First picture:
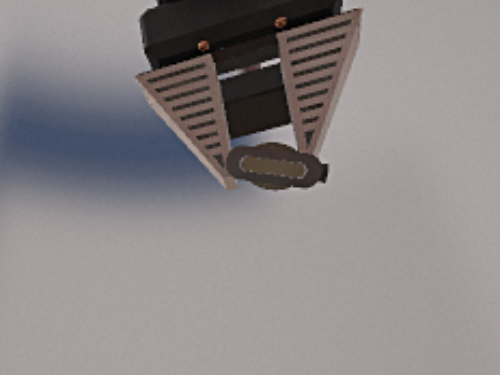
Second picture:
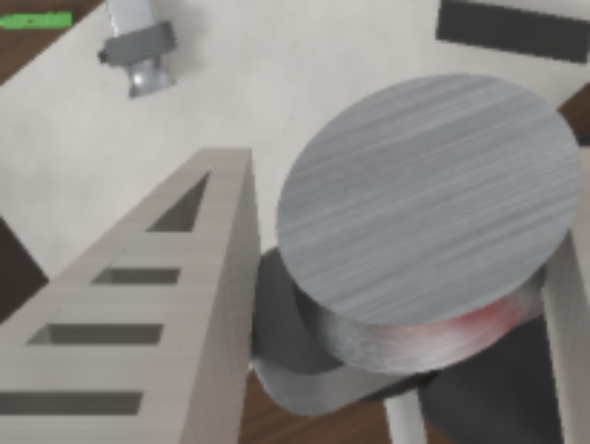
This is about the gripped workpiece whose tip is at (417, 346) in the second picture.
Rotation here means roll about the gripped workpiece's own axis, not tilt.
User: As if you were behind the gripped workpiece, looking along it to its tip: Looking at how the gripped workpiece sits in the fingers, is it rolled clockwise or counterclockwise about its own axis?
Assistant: Counterclockwise

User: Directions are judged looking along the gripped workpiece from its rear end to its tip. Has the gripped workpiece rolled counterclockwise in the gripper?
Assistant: Yes
